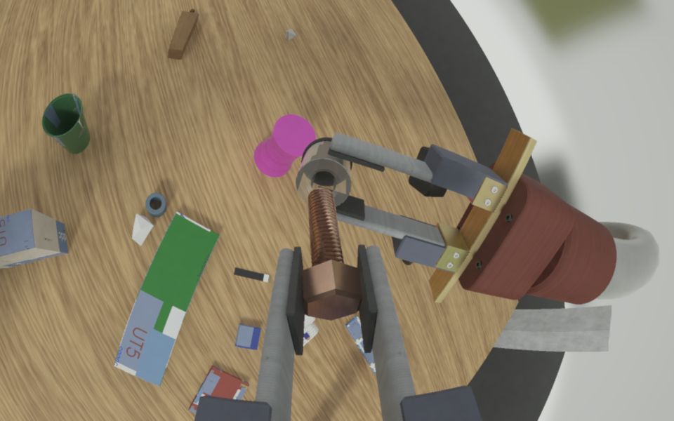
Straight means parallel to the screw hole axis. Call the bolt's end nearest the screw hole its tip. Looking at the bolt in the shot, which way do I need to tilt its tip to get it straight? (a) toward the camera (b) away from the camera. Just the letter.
b
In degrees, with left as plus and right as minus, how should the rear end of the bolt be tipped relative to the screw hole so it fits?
+9.7°
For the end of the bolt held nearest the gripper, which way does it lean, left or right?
right
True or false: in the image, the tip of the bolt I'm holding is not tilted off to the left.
False
